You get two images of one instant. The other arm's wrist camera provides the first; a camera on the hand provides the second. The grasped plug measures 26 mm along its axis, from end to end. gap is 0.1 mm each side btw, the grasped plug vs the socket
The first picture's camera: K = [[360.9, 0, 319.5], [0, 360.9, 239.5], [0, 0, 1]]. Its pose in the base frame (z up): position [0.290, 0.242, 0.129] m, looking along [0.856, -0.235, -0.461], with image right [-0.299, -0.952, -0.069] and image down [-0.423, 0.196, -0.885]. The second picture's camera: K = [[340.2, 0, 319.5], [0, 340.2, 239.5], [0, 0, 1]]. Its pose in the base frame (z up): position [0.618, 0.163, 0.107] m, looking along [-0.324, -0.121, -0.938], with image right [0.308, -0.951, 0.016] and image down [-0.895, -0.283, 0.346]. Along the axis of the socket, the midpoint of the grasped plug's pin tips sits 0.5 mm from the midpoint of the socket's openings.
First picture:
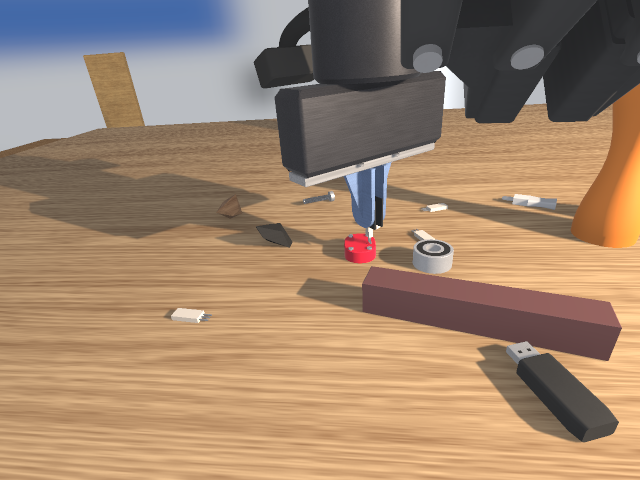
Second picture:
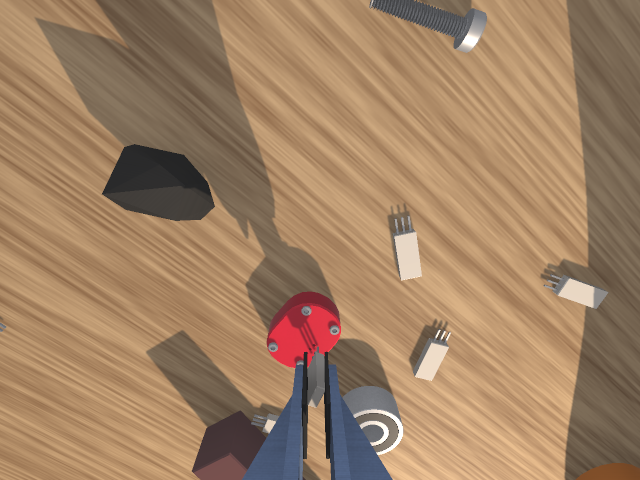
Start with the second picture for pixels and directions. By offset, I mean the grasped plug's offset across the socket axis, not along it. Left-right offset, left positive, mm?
-2 mm

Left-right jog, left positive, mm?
2 mm

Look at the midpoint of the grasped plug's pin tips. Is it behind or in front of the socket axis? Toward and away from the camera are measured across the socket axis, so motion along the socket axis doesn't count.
behind

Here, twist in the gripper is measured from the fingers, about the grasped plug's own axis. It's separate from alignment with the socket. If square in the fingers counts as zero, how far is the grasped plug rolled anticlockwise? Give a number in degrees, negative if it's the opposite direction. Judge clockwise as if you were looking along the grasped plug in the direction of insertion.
-24

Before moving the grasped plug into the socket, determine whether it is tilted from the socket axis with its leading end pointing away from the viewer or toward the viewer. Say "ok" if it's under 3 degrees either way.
away

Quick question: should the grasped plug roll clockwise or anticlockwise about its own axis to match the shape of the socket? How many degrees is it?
16 degrees clockwise

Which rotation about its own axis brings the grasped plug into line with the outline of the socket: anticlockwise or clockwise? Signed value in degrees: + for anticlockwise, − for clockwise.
-16
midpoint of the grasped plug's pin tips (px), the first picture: (369, 242)
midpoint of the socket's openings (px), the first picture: (366, 243)
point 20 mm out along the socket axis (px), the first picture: (366, 221)
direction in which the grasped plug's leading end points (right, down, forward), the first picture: [0.10, 0.91, 0.40]
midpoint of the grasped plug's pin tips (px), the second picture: (315, 352)
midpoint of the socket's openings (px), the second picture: (310, 349)
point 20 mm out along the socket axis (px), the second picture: (309, 384)
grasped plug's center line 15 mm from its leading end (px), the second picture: (316, 375)
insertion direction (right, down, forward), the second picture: [-0.02, -0.35, 0.94]
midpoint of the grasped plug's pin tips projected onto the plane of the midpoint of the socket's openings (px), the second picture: (315, 351)
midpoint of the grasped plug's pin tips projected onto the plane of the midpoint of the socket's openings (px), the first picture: (369, 243)

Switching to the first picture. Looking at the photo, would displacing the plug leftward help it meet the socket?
Yes

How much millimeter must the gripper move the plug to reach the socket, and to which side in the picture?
2 mm to the left

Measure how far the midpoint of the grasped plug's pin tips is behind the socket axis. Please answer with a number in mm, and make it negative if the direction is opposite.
+1
